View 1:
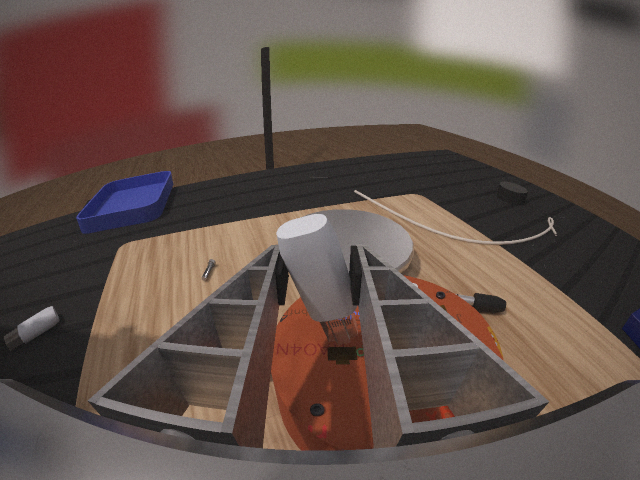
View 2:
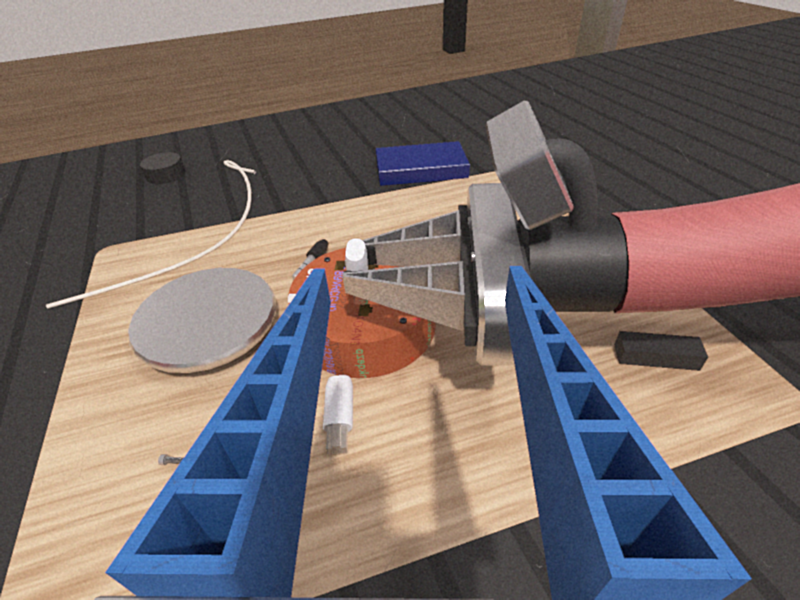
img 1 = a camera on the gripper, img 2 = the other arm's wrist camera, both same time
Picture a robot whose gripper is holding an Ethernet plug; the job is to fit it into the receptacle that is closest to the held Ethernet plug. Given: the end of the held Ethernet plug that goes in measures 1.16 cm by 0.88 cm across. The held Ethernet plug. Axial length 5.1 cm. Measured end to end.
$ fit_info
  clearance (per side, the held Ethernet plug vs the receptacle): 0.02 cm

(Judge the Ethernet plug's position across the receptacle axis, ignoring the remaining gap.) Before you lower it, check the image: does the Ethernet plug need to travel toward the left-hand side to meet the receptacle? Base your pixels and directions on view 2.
No

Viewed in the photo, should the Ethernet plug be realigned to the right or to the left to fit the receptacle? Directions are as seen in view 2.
Right

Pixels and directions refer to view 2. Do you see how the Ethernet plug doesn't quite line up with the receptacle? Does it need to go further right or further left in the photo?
It needs to go further right.

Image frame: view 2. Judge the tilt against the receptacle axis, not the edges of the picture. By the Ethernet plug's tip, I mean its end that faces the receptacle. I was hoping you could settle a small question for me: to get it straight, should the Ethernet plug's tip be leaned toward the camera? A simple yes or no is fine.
Yes
